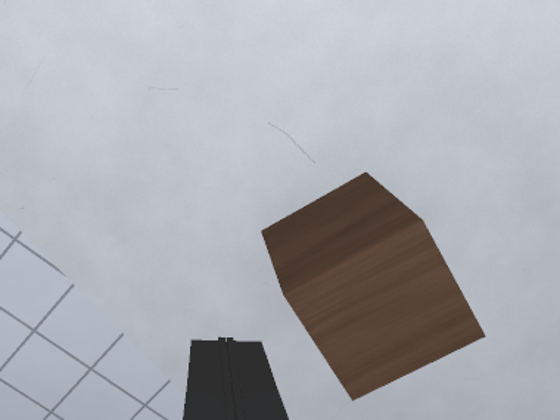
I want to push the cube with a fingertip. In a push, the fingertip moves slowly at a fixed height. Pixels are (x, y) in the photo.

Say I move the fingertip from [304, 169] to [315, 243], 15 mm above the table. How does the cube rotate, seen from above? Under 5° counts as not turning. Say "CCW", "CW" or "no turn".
CCW
